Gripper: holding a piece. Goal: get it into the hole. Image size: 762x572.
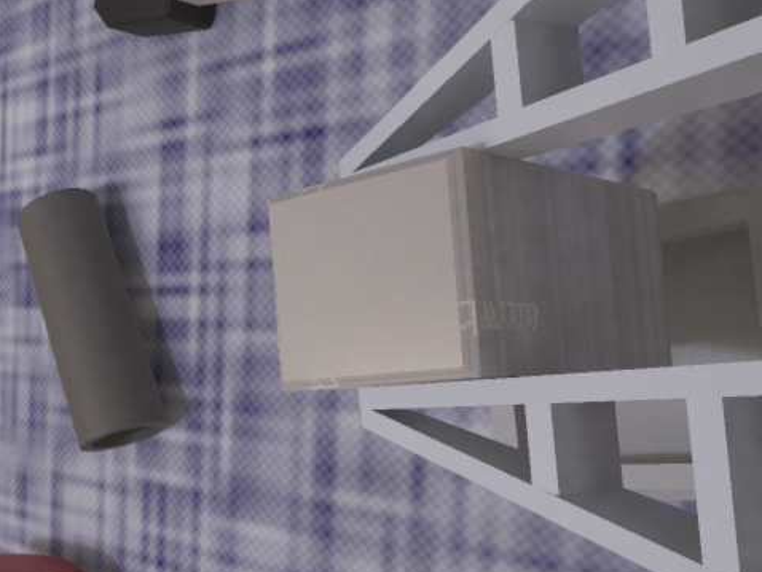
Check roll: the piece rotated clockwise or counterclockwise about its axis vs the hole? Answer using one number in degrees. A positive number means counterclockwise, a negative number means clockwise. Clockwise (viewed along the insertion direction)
-1
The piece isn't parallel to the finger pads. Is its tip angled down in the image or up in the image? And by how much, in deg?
1 degree down
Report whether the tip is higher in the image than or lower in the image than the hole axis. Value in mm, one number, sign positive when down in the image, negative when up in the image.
-7
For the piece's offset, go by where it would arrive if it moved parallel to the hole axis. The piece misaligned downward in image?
No
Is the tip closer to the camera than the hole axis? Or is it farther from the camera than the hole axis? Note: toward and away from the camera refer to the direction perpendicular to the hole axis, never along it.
Farther
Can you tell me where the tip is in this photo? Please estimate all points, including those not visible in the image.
(569, 294)
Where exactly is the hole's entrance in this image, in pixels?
(623, 353)
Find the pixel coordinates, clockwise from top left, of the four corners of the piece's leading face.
(485, 233), (650, 202), (665, 363), (497, 375)
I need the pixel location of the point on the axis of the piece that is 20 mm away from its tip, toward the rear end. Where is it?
(481, 287)
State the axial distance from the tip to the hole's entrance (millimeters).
13
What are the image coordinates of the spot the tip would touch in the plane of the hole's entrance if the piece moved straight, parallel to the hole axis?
(615, 297)
